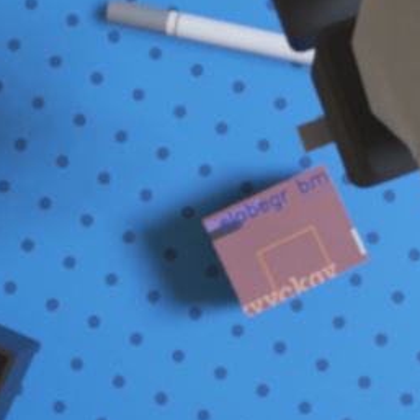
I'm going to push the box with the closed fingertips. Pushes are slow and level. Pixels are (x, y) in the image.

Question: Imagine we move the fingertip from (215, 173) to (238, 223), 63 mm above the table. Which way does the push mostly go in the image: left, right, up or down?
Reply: down

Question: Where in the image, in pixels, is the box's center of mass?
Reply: (285, 238)

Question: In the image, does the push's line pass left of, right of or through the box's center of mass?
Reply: Left of it

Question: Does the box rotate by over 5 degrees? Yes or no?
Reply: Yes
